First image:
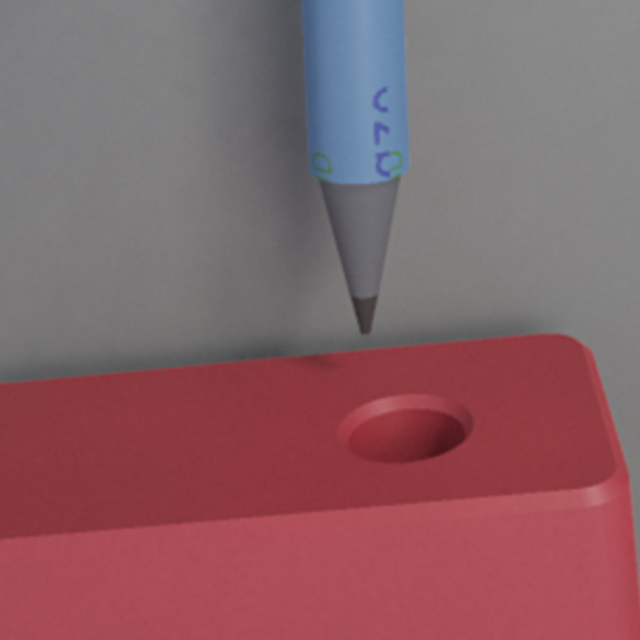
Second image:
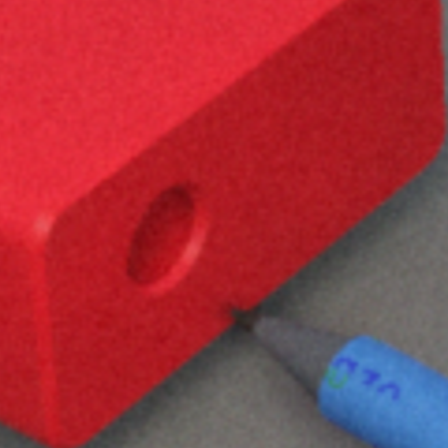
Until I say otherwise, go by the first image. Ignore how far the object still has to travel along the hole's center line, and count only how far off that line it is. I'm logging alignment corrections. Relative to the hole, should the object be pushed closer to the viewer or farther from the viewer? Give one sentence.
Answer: It should be pushed closer to the viewer.
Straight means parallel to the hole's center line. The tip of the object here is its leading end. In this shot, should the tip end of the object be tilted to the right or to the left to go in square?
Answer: It should be tilted to the right.
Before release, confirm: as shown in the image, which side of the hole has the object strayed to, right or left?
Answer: Left
